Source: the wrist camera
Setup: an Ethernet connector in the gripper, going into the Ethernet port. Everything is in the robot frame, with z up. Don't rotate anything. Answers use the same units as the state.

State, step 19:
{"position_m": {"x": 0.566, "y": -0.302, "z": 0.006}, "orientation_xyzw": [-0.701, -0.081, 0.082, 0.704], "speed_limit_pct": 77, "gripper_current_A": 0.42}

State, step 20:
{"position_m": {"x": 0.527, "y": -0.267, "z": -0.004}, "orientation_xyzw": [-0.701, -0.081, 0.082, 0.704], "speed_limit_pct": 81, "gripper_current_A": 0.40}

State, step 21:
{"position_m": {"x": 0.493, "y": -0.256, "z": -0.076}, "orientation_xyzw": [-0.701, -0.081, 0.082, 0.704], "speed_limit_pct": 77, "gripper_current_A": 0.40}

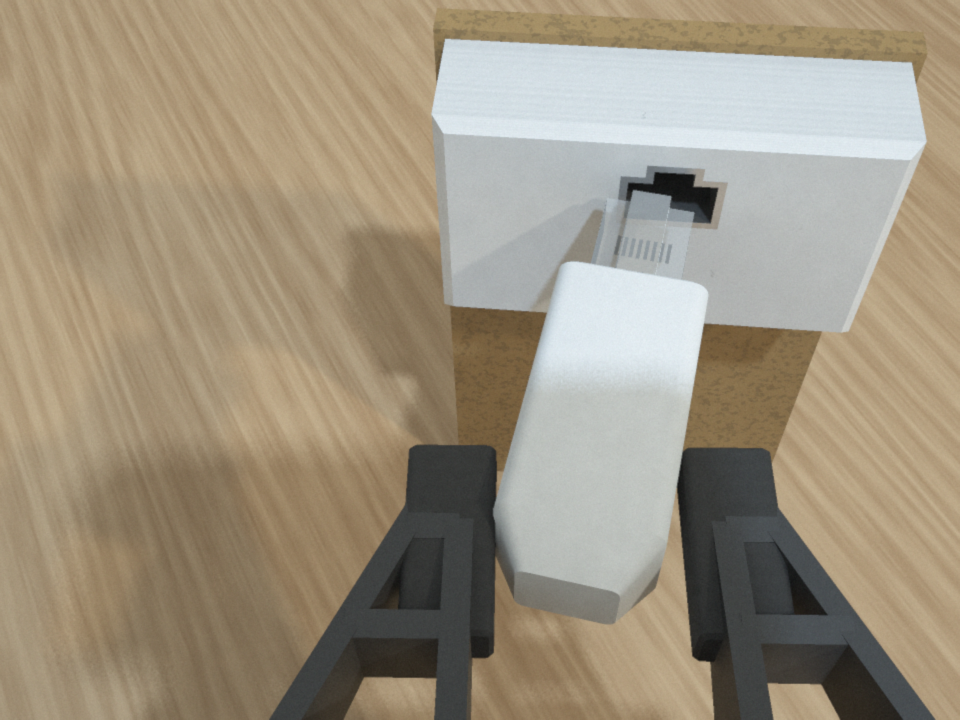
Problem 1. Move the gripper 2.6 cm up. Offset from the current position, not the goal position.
{"x": 0.000, "y": 0.000, "z": 0.026}
